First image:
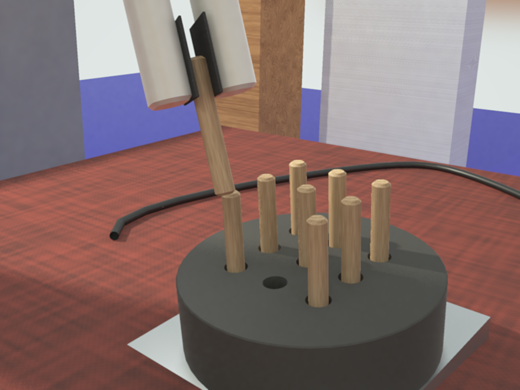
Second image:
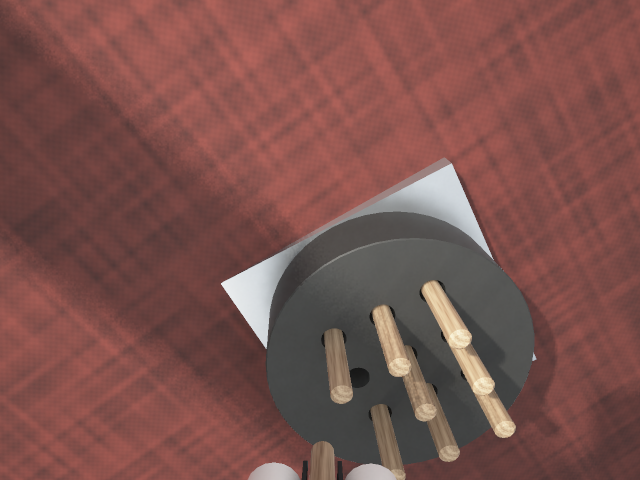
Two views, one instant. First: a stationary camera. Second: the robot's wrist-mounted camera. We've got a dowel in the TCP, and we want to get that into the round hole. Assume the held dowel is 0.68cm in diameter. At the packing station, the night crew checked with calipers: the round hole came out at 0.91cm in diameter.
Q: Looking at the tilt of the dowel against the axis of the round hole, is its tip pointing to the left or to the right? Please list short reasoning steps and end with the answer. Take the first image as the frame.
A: Tip at (225, 194)
30 mm back along its center line: (205, 105)
If it were straight, that would be at (219, 105)
The difference has a component of 15.0 px to the left
At about 3.14 px/mm, that's 15.0 / 3.14 = 4.8 mm
Its rear end leans asin(4.8 / 30) = 9° that way, so its tip points to the right
Final answer: right

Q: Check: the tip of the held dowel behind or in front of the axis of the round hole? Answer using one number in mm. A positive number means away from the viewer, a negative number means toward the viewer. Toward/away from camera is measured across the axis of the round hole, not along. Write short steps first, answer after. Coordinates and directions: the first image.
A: The first image: tip at (225, 194), round hole at (275, 282)
The second image: tip at (322, 450), round hole at (357, 377)
Let g be the gap along the axis, d the offset away from the first image's camera, and s the offset to the right in the first image
s ≈ -15.0 mm
In the first image it looks 29.4 mm out along the axis: 0.86 g + 0.5 d + 0.02 s = 29.4
In the second image it looks 18.4 mm out along the axis: 0.62 g - 0.69 d + 0.38 s = 18.4
Solving: g = 36.0 mm, d = -2.6 mm
Final answer: -2.6

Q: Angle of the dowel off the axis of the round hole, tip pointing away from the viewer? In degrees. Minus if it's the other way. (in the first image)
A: -18
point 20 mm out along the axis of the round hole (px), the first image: (272, 231)
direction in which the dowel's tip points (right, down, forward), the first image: [0.22, 0.97, 0.09]
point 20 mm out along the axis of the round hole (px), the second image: (365, 416)
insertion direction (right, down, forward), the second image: [-0.05, -0.37, 0.93]
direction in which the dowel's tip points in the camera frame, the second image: [0.01, -0.04, 1.00]
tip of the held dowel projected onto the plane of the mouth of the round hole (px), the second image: (316, 374)
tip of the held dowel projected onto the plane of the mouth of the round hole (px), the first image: (232, 289)
